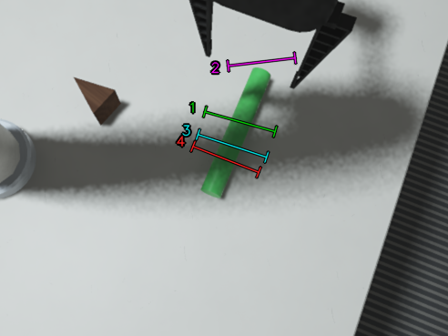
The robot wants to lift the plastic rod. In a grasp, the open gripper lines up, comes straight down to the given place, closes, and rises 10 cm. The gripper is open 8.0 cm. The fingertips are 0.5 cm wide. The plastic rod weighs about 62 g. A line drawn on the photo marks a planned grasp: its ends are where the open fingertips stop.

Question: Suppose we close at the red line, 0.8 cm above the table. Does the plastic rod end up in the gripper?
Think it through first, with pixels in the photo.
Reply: Open fingertips: [193, 146] and [258, 172]
Way in: clear.
The fingers overlap it by 1.6 cm from their tips.
Width at the pads: 2.3 cm
Once gripped, the pads press on it head-on.
Weight: about 62 g
Center of mass: [236, 131], 3.4 cm horizontally from the middle of where it's gripped
The pads can hold that.
Answer: Yes.
